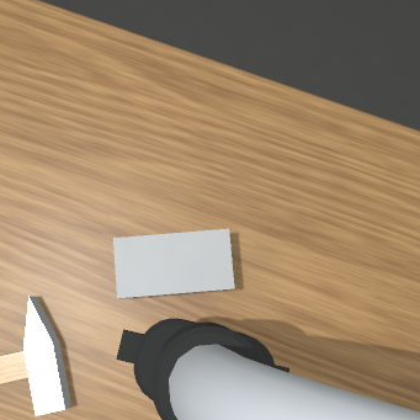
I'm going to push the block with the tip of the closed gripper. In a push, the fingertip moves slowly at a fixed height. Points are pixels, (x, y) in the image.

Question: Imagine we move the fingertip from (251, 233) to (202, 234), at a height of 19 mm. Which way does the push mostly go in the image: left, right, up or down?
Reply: left

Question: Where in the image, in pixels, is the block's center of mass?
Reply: (173, 264)

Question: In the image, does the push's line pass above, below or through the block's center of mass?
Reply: Above it

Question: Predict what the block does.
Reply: It slides, and turns counterclockwise by about 15° (seen from above).
